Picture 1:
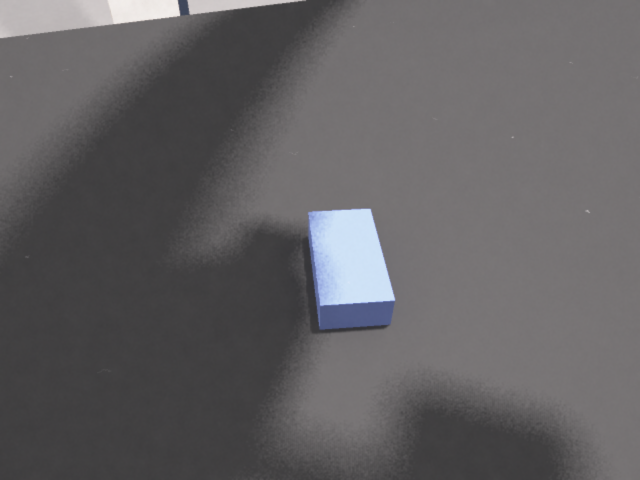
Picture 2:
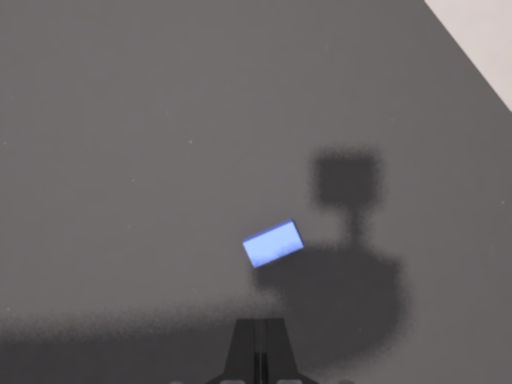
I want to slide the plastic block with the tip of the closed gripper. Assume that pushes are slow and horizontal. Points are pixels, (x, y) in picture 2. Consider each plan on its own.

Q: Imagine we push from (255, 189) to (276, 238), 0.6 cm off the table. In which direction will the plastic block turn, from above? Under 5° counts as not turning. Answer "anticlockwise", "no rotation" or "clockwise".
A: clockwise

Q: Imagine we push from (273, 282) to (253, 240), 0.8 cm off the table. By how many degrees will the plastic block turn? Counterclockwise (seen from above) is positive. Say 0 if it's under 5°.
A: -58

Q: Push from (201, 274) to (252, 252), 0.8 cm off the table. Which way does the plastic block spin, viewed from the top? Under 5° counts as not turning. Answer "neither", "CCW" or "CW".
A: neither

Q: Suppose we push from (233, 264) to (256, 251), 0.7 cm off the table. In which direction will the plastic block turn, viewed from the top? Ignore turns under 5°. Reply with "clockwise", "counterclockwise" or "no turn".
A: no turn
